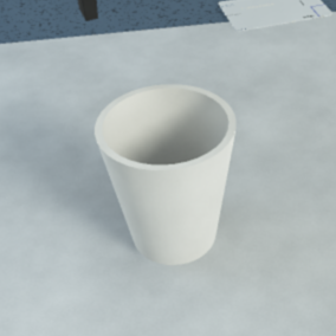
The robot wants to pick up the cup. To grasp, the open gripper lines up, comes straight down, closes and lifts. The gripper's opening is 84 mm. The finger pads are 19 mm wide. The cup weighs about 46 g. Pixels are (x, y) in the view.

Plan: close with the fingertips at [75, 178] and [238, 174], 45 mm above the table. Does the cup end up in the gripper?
Yes.
